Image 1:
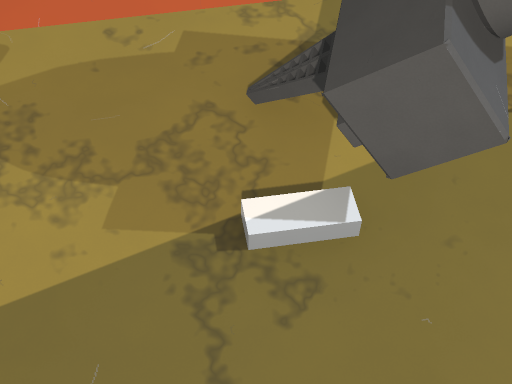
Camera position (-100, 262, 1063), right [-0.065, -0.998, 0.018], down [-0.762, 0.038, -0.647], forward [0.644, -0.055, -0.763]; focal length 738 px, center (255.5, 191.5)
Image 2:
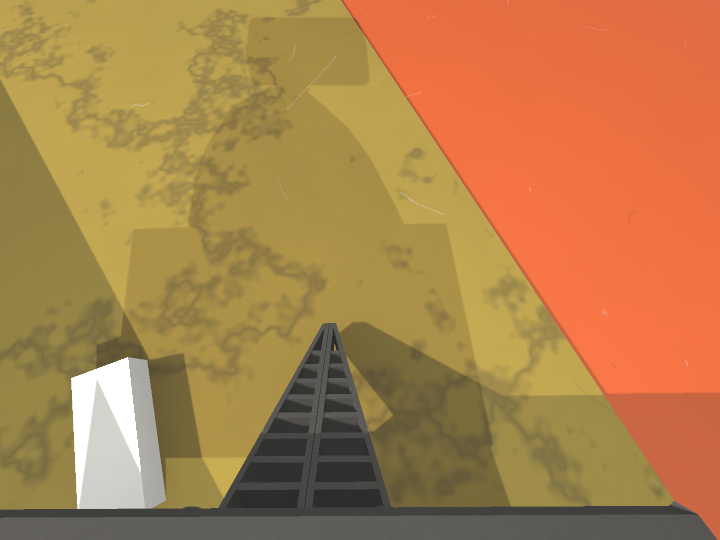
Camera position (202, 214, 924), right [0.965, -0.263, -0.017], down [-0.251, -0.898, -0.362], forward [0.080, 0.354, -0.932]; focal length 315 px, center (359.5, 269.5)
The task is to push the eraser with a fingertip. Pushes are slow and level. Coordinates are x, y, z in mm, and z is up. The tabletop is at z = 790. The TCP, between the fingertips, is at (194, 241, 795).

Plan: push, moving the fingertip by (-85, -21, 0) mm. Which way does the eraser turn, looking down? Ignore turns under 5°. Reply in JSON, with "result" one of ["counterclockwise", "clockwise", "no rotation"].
{"result": "clockwise"}
